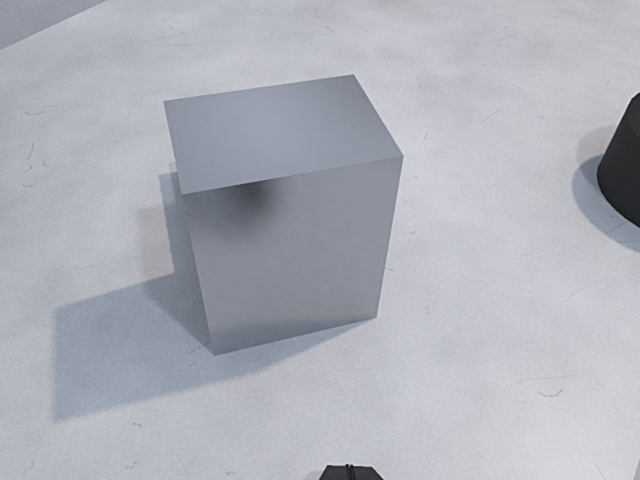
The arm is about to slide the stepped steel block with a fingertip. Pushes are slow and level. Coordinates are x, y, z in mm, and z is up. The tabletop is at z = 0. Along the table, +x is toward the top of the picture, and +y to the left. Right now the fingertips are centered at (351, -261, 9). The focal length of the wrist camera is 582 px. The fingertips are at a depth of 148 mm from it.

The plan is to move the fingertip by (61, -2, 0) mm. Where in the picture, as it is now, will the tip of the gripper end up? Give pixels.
(347, 287)

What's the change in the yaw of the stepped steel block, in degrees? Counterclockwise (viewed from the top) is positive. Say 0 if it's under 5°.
10

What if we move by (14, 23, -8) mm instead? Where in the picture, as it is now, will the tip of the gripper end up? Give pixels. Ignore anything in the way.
(262, 435)

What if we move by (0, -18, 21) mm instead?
(432, 441)

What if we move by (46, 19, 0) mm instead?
(282, 324)
